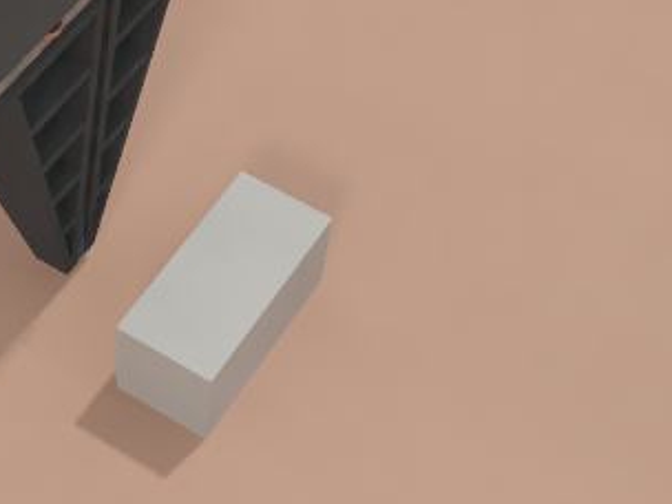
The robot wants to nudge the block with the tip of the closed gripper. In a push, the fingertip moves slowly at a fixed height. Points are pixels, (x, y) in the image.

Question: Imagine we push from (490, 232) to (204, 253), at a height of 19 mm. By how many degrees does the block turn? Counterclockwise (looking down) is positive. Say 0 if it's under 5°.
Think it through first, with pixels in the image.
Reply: In the image, it goes mostly left.
The center of mass is at (224, 302). Projected to the push's height, it's at (225, 285).
The push's line passes above the center of mass.
Pushing left, above the center of mass, turns it counterclockwise.
Answer: 44
